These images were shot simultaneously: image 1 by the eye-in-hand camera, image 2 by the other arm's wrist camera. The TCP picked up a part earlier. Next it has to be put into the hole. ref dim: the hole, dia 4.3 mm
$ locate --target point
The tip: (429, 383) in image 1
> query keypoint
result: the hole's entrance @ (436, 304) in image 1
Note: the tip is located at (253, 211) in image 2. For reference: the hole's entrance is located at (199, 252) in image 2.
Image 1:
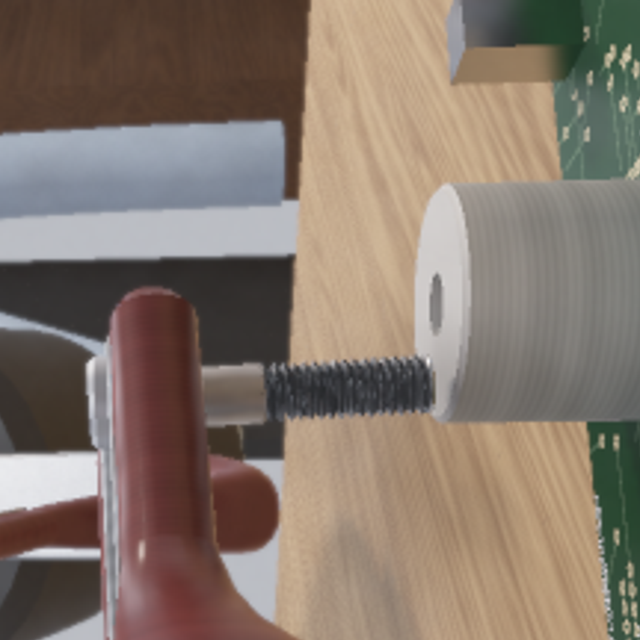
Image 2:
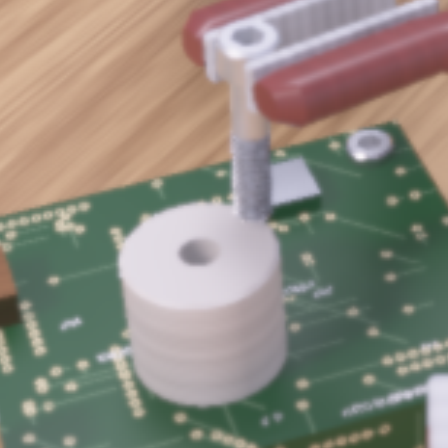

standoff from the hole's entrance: 1.3 mm
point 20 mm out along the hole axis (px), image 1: (140, 310)
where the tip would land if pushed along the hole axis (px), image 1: (450, 383)
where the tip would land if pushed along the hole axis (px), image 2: (254, 221)
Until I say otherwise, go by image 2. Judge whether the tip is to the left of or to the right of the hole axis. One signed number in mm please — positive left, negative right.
-5.8
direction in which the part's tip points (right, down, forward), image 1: [1.00, -0.06, -0.07]
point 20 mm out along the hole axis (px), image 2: (181, 94)
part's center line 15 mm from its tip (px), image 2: (249, 94)
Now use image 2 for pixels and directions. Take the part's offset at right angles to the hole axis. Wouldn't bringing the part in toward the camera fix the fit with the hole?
Yes
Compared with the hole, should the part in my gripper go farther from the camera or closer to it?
It should go closer to the camera.
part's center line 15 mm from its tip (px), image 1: (196, 397)
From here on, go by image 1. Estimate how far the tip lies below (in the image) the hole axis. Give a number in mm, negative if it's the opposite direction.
5.2
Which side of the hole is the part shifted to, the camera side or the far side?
The camera side, 4.6 mm.
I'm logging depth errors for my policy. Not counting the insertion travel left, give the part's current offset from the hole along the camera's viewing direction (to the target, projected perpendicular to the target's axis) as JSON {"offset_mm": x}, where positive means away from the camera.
{"offset_mm": -4.6}
